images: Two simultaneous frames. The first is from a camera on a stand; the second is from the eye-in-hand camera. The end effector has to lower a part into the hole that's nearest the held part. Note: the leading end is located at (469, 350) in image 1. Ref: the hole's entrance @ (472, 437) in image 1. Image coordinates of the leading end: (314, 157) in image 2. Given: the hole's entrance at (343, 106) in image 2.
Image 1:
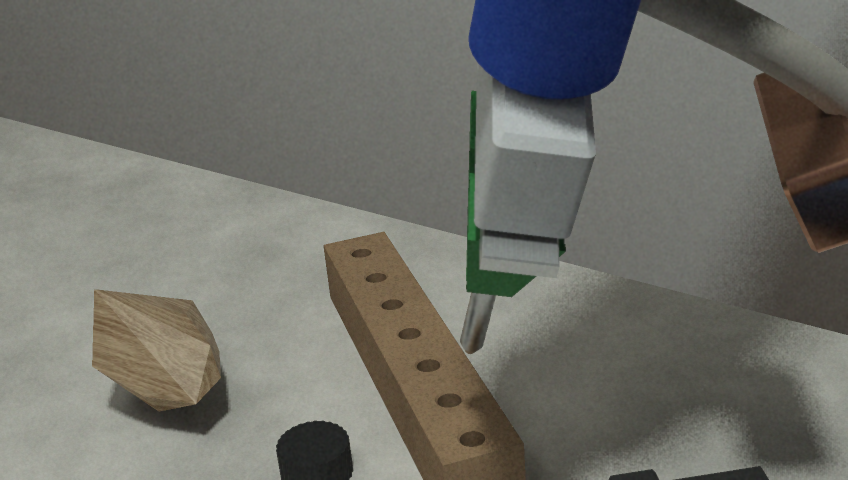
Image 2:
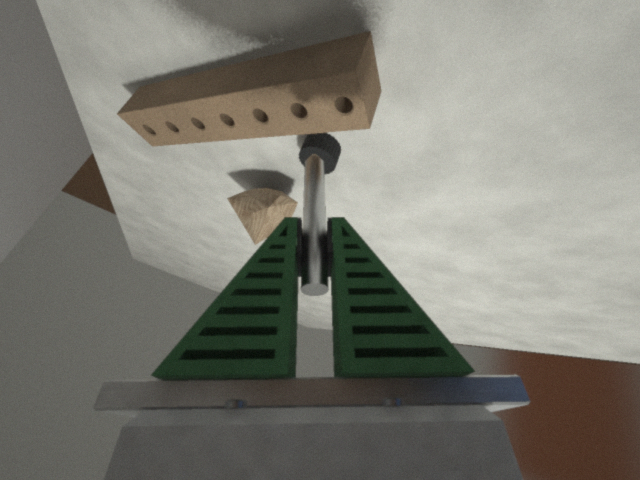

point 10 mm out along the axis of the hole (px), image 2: (338, 119)
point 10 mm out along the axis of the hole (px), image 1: (470, 416)
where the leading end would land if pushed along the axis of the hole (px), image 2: (336, 102)
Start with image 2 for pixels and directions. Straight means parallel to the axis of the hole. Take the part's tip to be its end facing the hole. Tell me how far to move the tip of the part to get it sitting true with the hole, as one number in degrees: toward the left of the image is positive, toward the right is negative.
-14°
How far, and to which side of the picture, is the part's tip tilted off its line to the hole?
14° to the left
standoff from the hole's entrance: 38.2 mm
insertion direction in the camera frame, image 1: [0.08, 0.88, 0.47]
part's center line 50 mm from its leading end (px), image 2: (314, 243)
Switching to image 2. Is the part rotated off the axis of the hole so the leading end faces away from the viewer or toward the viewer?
away
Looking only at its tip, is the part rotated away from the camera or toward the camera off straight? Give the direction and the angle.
Away from the camera, 17°
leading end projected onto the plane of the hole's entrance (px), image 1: (475, 430)
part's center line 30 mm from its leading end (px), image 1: (482, 299)
